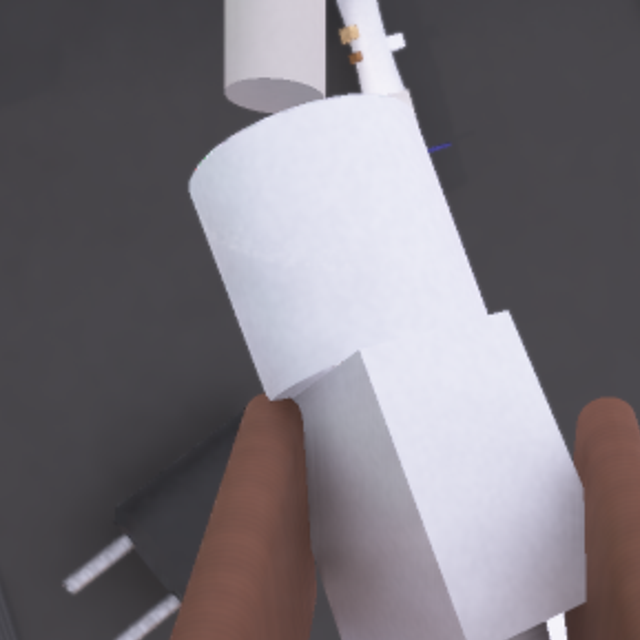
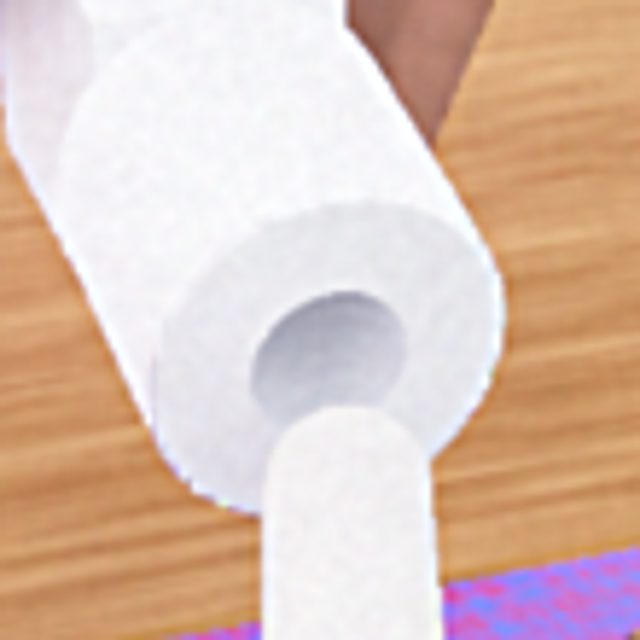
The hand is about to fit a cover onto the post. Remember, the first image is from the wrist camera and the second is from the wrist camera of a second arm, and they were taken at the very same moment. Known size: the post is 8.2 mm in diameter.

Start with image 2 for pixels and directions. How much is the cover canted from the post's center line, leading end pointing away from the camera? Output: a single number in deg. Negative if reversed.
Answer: 12.4
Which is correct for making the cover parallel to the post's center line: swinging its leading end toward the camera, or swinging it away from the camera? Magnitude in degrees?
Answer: Toward, 12.4°
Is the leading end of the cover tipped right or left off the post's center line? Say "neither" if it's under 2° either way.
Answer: Right
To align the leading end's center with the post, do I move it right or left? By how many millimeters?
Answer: Right, 1 mm
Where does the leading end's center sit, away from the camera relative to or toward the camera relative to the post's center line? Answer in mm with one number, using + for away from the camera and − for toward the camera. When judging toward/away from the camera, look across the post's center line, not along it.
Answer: -4
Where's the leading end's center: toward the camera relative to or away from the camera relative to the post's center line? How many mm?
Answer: Toward, 4 mm
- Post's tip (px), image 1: (275, 96)
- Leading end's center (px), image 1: (301, 153)
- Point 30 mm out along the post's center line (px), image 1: (274, 459)
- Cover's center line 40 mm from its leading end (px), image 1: (475, 617)
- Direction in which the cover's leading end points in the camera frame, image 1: [-0.35, -0.94, -0.03]
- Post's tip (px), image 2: (347, 484)
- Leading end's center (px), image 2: (328, 365)
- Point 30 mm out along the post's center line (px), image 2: (339, 243)
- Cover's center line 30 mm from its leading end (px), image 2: (164, 54)
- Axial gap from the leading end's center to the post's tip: 5 mm
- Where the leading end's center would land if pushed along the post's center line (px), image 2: (329, 413)
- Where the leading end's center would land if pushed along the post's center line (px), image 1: (302, 84)
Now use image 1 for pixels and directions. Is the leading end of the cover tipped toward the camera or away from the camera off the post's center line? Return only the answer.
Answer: Away
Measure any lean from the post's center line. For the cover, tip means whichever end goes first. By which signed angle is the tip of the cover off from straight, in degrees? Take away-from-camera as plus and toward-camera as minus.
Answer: +4.6°
